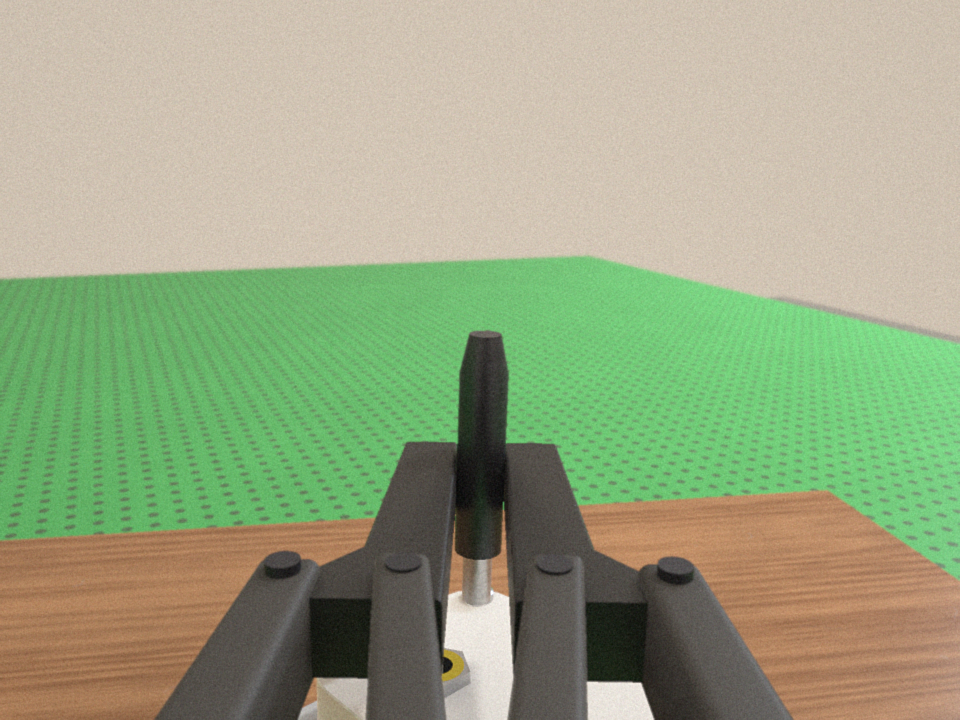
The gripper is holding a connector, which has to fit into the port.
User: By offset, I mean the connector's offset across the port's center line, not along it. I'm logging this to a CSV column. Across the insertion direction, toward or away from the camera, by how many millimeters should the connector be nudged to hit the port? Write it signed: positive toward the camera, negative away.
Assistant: 6.9
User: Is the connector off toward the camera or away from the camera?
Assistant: away from the camera
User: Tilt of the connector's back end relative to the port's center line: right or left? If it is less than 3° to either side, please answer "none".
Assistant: none
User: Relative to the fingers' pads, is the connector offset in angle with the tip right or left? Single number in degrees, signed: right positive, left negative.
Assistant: -1.1
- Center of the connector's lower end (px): (476, 601)
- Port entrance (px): (437, 665)
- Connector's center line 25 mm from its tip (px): (480, 478)
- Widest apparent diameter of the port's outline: 32 px
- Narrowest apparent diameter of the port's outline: 19 px
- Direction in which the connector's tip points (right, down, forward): [-0.03, 0.97, 0.24]
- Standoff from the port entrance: 8.9 mm
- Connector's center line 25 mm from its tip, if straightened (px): (478, 478)
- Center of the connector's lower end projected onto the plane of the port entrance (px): (475, 643)
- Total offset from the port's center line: 9.9 mm
